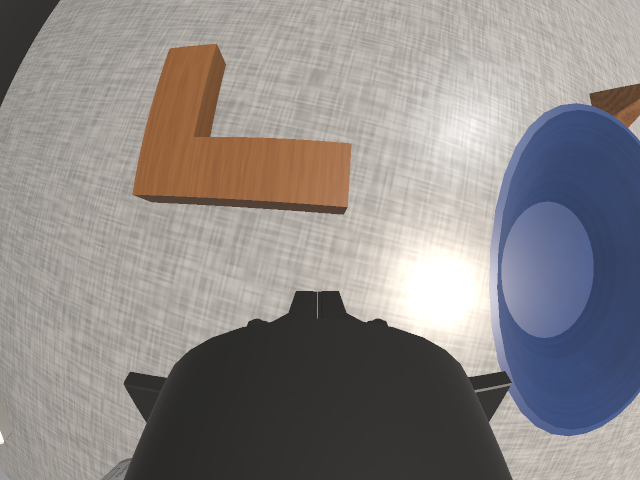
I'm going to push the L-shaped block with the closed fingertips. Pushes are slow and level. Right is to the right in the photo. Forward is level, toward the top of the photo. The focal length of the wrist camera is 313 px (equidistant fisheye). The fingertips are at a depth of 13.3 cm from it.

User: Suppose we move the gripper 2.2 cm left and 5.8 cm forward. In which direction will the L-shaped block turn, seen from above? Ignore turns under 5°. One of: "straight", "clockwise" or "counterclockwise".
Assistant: counterclockwise
